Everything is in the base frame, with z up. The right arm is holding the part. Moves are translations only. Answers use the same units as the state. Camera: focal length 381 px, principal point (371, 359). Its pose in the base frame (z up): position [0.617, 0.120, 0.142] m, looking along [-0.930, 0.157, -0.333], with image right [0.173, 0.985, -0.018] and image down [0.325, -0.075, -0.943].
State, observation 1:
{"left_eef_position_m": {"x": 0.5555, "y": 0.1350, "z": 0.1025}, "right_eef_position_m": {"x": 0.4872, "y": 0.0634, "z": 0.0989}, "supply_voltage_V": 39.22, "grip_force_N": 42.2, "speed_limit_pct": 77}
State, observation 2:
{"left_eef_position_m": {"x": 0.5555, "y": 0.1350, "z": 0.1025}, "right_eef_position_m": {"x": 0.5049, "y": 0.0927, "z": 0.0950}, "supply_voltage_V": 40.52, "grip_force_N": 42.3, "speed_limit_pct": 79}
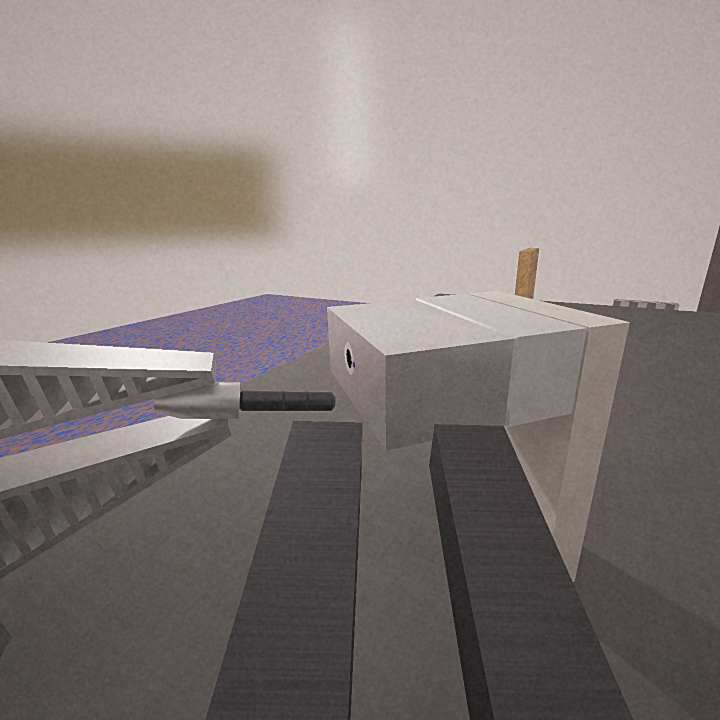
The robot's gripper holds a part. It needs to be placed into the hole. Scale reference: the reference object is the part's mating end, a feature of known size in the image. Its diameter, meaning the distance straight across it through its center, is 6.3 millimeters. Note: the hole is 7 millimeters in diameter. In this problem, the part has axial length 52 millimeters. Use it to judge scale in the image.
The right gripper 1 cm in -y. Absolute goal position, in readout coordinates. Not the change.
{"x": 0.5049, "y": 0.0827, "z": 0.0950}
